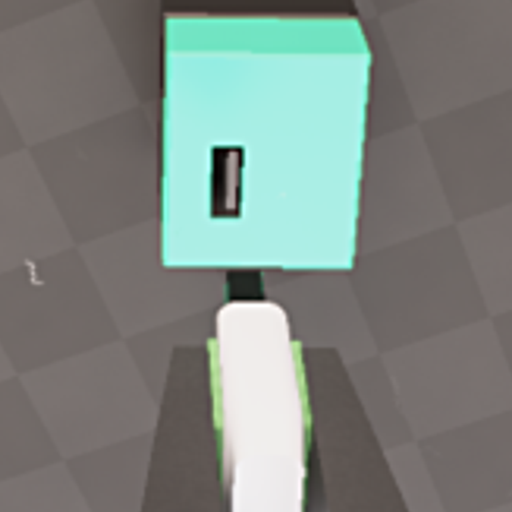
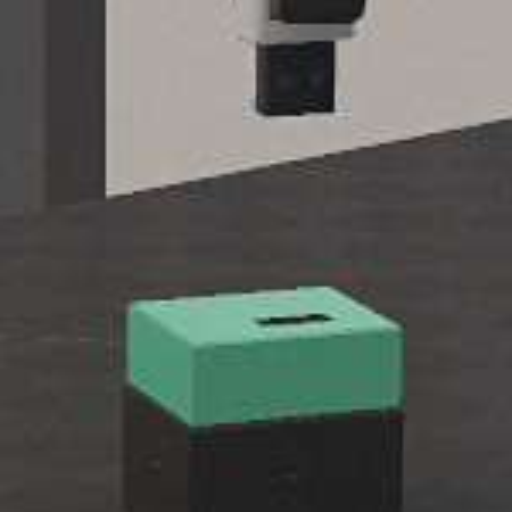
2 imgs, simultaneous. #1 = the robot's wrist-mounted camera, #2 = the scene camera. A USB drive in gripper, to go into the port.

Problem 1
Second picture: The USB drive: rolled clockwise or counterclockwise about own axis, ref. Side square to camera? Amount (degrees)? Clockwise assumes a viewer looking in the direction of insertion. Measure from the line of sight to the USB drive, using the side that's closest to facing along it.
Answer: counterclockwise, 23.0°

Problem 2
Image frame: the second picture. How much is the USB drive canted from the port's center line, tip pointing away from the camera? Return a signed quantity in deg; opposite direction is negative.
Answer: -0.2

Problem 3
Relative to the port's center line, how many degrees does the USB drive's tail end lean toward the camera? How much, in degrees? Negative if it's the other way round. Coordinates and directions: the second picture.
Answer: -0.2

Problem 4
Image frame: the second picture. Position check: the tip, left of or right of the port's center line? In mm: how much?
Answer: 0 mm

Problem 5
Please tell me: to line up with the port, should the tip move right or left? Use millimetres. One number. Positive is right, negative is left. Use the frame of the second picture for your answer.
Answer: 0

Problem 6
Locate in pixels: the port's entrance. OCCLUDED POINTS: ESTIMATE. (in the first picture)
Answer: [226, 182]

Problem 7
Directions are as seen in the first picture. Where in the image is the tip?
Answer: [241, 310]

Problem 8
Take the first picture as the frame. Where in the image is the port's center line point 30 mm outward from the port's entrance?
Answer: [239, 296]

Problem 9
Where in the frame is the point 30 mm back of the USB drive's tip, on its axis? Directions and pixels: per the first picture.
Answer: [260, 471]

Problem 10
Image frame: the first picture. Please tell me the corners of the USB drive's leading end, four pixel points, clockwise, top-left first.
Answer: [225, 269], [261, 269], [257, 349], [222, 349]

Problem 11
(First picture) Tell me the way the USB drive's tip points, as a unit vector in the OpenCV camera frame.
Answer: [0.00, -0.39, 0.92]

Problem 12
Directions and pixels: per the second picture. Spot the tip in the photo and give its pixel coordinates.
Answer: [294, 113]

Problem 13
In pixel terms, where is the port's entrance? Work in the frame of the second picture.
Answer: [293, 320]

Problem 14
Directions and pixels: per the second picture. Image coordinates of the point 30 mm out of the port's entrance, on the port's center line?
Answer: [296, 135]

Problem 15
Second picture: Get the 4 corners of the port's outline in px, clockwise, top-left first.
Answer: [251, 319], [323, 313], [336, 320], [263, 327]

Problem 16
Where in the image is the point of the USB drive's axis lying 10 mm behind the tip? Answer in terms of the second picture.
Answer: [295, 50]

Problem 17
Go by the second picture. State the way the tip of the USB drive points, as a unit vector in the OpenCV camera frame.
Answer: [-0.02, 0.97, 0.22]

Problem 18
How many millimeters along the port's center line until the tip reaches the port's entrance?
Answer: 34 mm

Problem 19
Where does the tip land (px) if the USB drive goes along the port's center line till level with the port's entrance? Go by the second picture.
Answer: [292, 320]

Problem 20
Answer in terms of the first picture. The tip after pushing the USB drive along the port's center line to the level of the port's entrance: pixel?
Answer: [227, 180]
